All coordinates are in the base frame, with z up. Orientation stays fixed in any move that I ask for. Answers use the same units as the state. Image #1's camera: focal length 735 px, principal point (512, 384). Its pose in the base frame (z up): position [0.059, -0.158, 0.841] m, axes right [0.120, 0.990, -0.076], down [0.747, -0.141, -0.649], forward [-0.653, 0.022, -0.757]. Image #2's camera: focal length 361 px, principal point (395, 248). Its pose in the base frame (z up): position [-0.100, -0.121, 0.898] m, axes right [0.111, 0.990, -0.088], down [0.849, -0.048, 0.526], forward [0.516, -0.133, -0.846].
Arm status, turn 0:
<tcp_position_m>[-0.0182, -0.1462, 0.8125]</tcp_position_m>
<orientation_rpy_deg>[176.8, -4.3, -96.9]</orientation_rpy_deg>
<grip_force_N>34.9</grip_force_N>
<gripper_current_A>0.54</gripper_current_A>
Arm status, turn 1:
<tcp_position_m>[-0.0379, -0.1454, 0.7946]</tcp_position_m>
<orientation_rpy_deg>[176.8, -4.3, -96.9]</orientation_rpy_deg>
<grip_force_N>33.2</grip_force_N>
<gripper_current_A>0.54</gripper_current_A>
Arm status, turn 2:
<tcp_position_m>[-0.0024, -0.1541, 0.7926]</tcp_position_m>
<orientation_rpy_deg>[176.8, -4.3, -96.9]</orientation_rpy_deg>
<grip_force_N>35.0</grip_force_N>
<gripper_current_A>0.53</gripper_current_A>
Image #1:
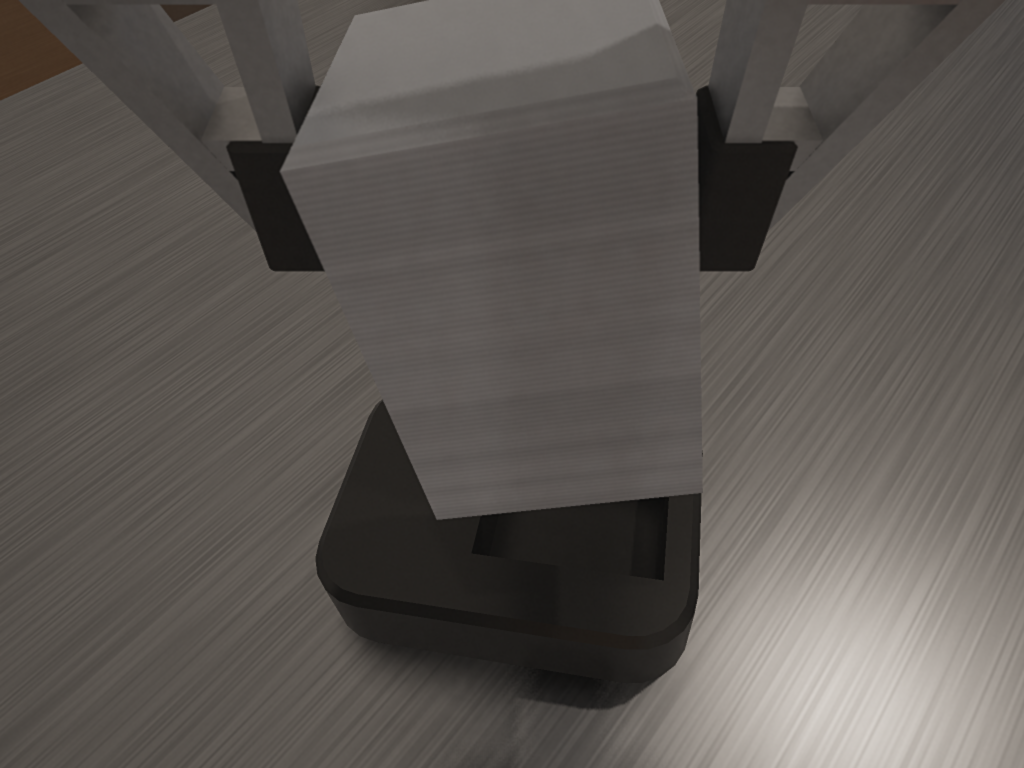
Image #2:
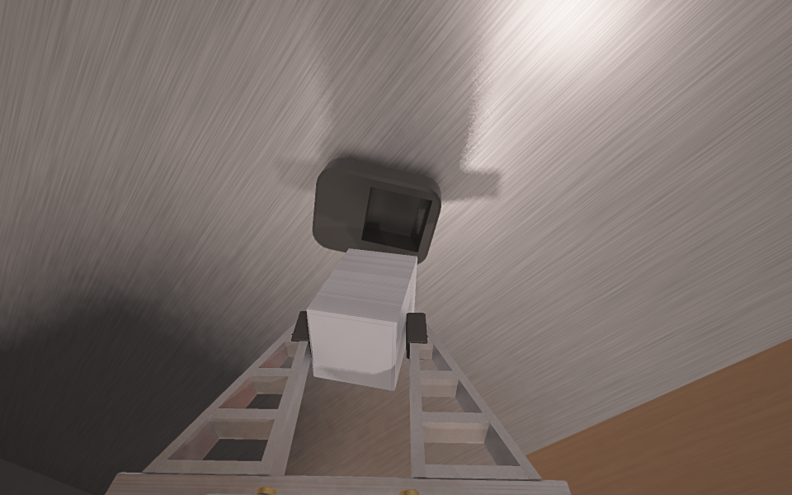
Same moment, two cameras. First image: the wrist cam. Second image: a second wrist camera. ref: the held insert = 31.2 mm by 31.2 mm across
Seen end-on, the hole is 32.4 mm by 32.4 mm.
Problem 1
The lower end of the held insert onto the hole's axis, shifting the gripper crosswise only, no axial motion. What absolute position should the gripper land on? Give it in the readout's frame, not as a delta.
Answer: [-0.0144, -0.1502, 0.7926]
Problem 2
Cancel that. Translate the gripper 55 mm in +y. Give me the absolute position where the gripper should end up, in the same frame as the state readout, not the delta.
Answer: [-0.0024, -0.0991, 0.7926]
